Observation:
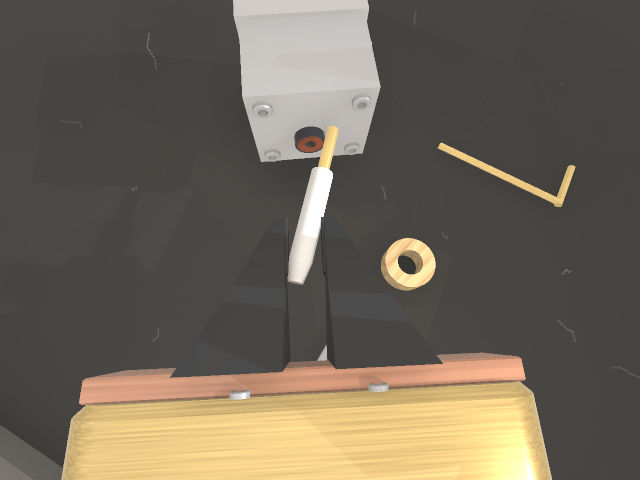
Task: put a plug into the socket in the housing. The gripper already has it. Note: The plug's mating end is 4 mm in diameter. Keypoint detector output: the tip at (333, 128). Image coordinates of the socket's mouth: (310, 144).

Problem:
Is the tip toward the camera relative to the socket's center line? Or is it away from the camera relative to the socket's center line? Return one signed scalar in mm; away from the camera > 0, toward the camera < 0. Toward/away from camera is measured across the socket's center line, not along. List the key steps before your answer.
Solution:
Tip at (333, 128), socket at (310, 144)
Gap along the axis ≈ 1.5 mm
Pushed straight in, it lands at (333, 124)
Its miss has a component of 16.3 px toward the camera
Scale that way ≈ 1.66 px/mm
Offset = 16.3 / 1.66 = 9.8 mm
Answer: -9.8

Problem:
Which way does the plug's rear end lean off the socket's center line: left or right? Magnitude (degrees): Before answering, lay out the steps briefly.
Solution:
Tip at (333, 128)
50 mm back along its center line: (299, 264)
If it were straight, that would be at (354, 266)
The difference has a component of 53.6 px left
At about 3.28 px/mm, that's 53.6 / 3.28 = 16.3 mm
Its rear end leans asin(16.3 / 50) = 19° that way, so its tip points right
Answer: Left, 19°

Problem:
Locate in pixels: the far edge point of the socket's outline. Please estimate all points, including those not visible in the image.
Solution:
(311, 147)

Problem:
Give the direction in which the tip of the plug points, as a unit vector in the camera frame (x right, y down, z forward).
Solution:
[0.22, -0.93, 0.28]

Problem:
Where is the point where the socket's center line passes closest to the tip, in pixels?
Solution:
(310, 147)
